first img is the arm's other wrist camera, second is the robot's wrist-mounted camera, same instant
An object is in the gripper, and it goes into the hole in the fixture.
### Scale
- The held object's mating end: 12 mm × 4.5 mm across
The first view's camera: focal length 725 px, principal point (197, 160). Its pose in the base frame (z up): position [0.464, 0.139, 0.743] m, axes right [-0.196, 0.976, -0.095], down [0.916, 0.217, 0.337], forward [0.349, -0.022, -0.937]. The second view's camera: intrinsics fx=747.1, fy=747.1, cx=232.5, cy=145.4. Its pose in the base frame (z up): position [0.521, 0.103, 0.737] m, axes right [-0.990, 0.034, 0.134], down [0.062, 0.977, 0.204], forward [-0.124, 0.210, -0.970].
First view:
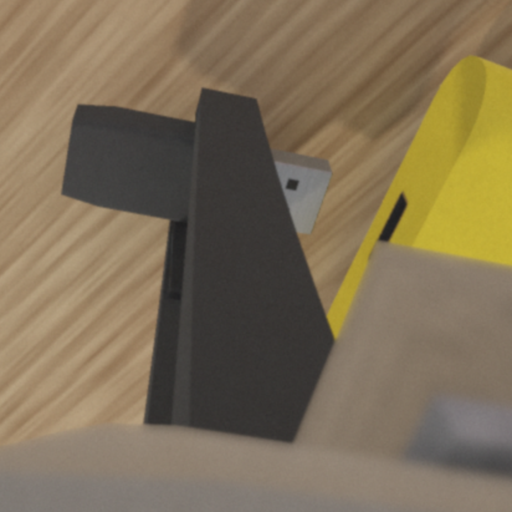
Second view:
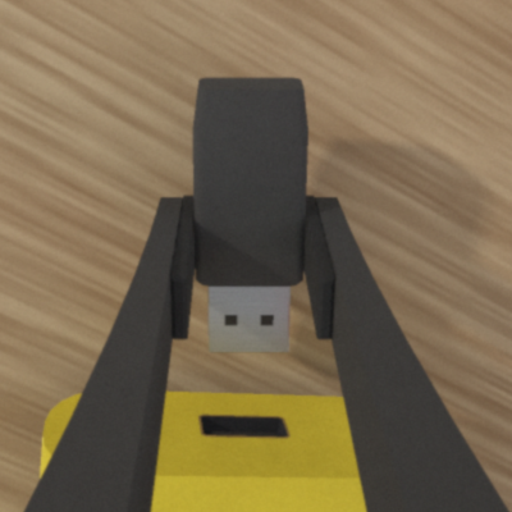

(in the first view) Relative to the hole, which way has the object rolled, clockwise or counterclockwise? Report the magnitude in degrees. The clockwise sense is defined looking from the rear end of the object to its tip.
clockwise, 7 deg
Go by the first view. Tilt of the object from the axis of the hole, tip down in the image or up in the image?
up
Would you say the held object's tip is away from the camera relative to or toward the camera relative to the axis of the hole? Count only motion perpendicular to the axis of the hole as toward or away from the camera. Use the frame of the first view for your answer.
away
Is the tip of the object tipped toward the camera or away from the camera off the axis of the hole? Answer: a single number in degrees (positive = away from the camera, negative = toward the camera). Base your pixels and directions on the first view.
4
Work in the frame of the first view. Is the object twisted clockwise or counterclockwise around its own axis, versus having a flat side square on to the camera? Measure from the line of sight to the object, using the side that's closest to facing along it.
clockwise
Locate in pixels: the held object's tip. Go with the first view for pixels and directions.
(320, 197)
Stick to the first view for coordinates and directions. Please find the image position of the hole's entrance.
(387, 232)
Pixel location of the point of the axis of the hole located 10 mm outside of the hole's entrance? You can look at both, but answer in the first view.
(327, 210)
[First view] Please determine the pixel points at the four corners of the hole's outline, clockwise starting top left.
(402, 191), (407, 204), (372, 274), (368, 258)
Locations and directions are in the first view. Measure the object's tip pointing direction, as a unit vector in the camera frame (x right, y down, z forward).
[0.98, 0.19, 0.10]
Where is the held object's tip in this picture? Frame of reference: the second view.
(248, 344)
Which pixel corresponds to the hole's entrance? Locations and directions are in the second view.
(243, 426)
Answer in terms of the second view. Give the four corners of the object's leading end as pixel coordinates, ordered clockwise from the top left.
(209, 336), (286, 336), (289, 353), (208, 353)
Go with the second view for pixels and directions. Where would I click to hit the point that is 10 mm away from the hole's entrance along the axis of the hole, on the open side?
(251, 364)
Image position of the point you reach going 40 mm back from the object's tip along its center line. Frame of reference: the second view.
(250, 89)
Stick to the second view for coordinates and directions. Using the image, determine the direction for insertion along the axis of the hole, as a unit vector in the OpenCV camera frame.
[-0.11, 0.98, 0.19]
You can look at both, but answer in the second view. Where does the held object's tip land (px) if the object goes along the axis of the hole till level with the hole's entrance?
(240, 411)
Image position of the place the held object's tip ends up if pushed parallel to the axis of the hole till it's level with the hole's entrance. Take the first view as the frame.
(383, 221)
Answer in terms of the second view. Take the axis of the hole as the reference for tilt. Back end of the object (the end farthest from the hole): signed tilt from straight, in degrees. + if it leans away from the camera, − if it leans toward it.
-9°
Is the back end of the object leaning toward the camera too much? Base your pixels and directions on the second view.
Yes
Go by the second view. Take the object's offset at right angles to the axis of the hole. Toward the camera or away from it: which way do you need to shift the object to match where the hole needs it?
Toward
